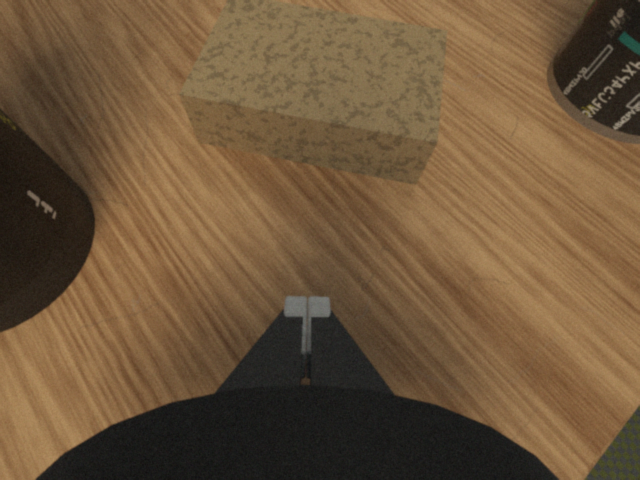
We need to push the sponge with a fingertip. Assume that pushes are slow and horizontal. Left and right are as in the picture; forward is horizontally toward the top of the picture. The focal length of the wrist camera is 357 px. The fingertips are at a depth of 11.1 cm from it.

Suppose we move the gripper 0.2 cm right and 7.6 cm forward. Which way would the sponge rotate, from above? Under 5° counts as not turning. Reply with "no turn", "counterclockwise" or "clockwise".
no turn
